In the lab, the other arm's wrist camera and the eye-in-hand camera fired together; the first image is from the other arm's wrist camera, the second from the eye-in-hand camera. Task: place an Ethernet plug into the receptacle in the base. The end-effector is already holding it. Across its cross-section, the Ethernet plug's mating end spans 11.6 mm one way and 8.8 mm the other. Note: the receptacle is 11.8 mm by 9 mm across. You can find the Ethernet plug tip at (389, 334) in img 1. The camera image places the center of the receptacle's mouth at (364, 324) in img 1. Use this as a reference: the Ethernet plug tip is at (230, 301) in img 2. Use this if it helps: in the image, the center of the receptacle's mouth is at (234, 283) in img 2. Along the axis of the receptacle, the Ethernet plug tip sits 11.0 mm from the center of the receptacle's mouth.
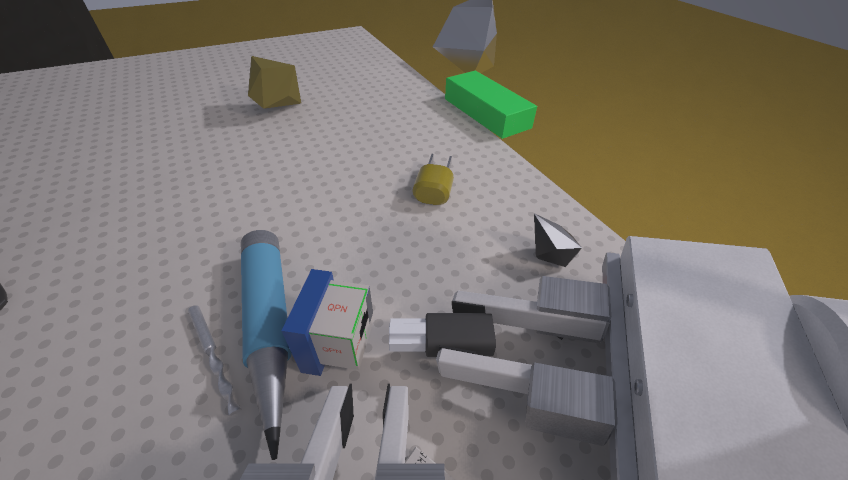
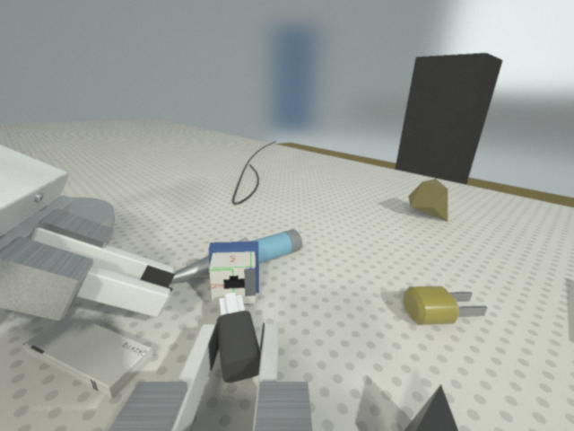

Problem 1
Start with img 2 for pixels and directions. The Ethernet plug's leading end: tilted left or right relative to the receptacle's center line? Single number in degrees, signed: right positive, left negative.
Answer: -10
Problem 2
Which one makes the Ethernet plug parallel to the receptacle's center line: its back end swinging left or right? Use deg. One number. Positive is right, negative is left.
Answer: -10
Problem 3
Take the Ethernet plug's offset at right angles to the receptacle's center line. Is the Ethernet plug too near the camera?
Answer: No
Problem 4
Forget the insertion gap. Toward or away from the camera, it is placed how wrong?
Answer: Too far away from the camera
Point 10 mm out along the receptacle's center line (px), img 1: (387, 327)
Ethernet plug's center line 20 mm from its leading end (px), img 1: (437, 334)
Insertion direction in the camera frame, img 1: [-0.99, -0.12, 0.08]
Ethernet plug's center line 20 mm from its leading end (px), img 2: (235, 328)
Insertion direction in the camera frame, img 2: [-0.12, -0.39, 0.91]
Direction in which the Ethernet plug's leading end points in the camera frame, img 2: [-0.28, -0.38, 0.88]
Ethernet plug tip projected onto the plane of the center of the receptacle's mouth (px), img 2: (232, 288)
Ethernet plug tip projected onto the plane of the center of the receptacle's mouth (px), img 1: (363, 331)
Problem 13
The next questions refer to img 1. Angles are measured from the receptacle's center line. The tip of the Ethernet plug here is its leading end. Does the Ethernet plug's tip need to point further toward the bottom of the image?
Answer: No
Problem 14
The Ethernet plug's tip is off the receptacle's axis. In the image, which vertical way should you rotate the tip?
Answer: Up
